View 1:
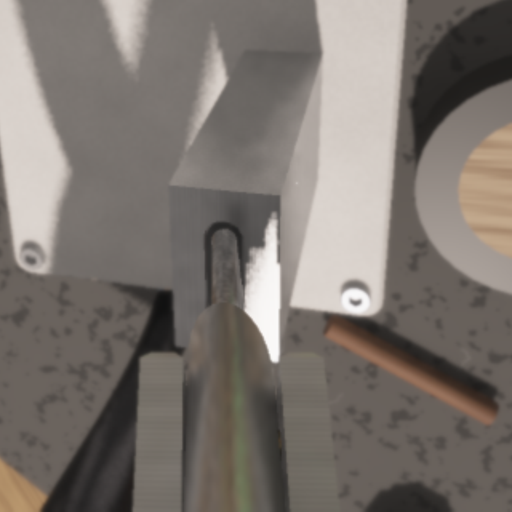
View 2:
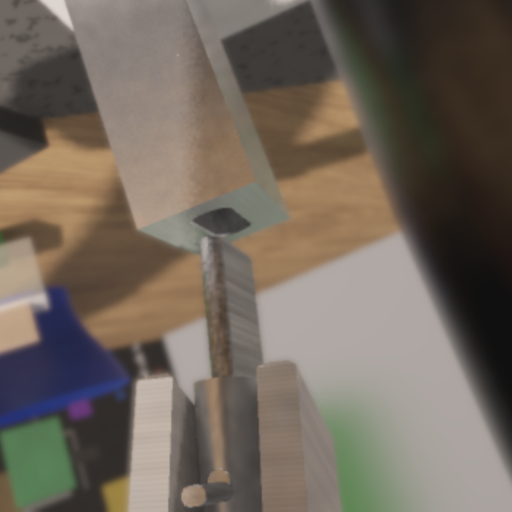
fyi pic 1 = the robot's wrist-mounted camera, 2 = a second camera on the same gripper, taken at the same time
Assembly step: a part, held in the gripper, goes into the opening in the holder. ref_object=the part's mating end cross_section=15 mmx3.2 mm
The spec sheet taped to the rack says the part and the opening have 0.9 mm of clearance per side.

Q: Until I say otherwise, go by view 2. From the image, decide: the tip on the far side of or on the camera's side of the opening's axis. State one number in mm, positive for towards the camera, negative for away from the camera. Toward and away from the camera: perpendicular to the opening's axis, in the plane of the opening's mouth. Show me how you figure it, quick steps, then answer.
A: View 2: tip at (226, 249), opening at (222, 223)
View 1: tip at (228, 271), opening at (224, 275)
Let g be the gap along the axis, d the offset away from view 2's camera, and s the offset to the right in view 2
s ≈ -0.7 mm
In view 2 it looks 3.4 mm out along the axis: 0.97 g + 0.22 d = 3.4
In view 1 it looks -0.8 mm out along the axis: 0.59 g - 0.8 d + 0.1 s = -0.8
Solving: g = 2.8 mm, d = 3.0 mm
Answer: -3.0

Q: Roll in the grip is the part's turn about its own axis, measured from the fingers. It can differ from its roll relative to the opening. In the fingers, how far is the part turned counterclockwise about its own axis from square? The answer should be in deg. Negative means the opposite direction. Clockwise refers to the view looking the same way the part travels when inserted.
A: 5

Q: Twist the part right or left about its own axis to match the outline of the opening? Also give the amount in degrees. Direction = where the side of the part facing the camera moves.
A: 5° right

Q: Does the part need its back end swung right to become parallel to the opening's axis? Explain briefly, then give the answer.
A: Tip at (226, 249)
30 mm back along its center line: (252, 492)
If it were straight, that would be at (309, 479)
The difference has a component of 57.2 px left
At about 8.31 px/mm, that's 57.2 / 8.31 = 6.9 mm
Its back end leans asin(6.9 / 30) = 13° that way, so its tip points right
Answer: Yes

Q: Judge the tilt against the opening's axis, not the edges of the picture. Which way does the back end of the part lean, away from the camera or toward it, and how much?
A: Toward the camera, 5 degrees.
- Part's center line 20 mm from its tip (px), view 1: (231, 389)
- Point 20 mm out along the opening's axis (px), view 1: (190, 371)
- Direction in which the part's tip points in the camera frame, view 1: [0.07, -0.52, 0.85]
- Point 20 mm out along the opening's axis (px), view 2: (276, 373)
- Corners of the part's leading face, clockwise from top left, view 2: (197, 239), (219, 234), (252, 258), (232, 261)
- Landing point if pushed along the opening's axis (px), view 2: (219, 229)
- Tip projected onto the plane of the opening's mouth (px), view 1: (232, 259)
